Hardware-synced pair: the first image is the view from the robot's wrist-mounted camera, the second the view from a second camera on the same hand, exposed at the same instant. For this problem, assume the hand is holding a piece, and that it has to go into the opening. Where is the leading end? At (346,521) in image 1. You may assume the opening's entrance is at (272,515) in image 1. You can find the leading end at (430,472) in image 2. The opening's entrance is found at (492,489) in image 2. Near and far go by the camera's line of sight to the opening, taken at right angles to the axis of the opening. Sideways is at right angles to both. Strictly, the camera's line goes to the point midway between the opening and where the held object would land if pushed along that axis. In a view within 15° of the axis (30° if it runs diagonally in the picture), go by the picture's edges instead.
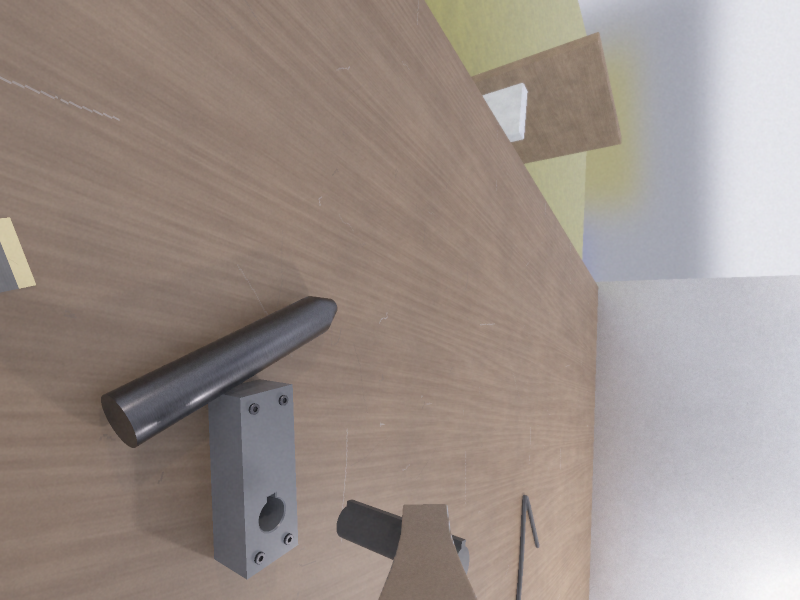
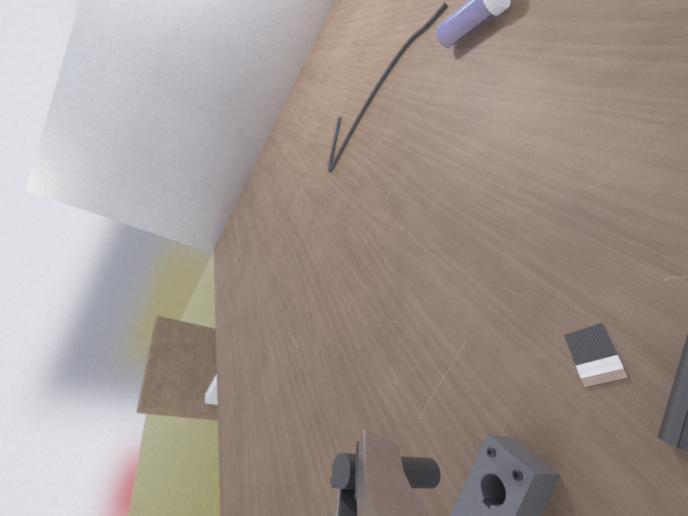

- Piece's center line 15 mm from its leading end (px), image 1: (377,533)
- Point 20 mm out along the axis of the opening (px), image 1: (306,530)
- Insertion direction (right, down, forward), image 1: [-0.82, 0.01, 0.57]
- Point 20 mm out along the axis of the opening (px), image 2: (464,490)
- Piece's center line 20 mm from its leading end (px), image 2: (396,472)
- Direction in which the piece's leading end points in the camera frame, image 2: [0.80, 0.32, 0.50]
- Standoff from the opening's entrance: 30 mm
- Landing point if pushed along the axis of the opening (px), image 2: (472,473)
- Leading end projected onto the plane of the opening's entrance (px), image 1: (293,500)
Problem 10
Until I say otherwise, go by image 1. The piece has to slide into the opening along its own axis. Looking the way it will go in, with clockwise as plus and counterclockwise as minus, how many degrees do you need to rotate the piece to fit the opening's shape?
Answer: -16.4°
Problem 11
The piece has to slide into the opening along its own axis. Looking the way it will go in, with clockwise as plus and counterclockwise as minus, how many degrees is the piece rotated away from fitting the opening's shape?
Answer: +16.4°
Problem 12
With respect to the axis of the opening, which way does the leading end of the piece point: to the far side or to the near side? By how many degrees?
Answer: 0.0°
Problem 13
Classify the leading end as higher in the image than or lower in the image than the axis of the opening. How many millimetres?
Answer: 8 mm higher
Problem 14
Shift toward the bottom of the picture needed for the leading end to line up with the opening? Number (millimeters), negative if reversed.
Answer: 8
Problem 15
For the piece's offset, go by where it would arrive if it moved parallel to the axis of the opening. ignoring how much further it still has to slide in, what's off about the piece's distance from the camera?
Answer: it's too far
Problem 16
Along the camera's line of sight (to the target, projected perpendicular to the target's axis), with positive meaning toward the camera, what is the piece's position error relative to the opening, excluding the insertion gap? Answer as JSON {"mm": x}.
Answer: {"mm": -8}
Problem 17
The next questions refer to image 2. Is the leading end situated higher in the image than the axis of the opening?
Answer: Yes
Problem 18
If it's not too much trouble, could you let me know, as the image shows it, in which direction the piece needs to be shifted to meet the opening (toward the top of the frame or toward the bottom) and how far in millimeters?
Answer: Toward the bottom of the frame, 6 mm
